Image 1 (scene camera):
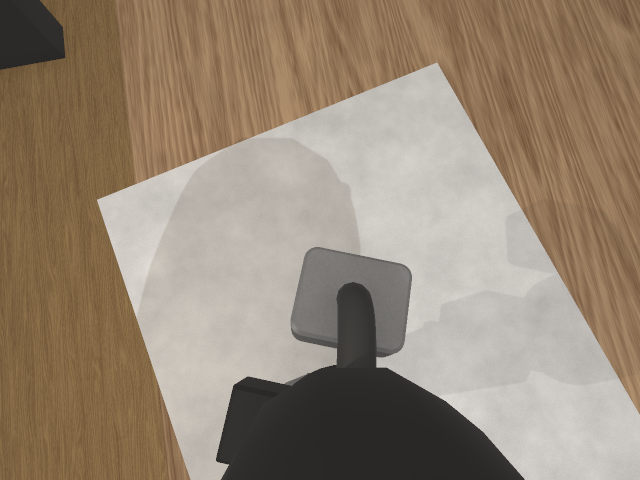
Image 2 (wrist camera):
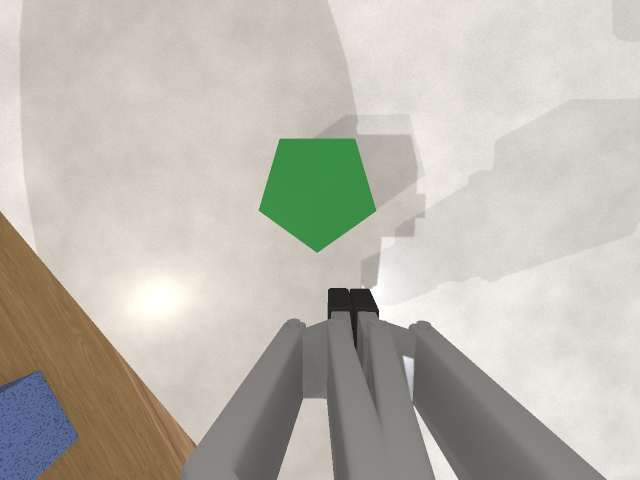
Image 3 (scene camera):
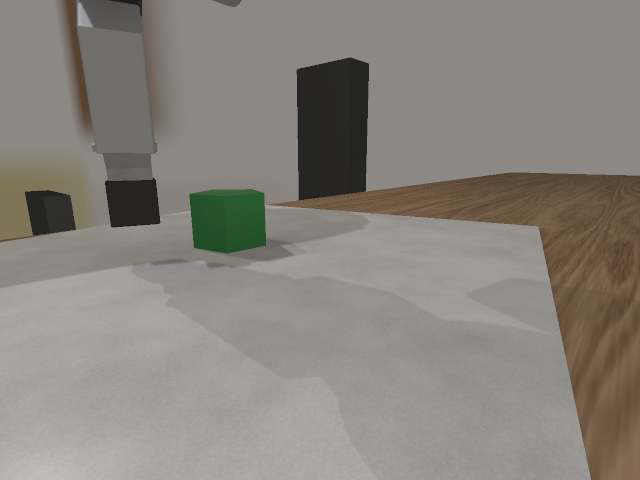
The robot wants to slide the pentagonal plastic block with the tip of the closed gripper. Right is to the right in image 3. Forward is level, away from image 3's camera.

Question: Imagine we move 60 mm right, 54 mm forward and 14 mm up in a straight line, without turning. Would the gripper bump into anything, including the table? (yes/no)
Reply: yes
